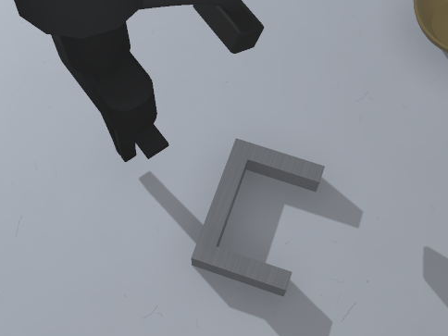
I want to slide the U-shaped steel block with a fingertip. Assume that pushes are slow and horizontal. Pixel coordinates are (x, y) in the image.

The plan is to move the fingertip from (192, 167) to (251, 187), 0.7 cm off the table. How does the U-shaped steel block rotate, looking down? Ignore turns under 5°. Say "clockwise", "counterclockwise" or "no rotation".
clockwise
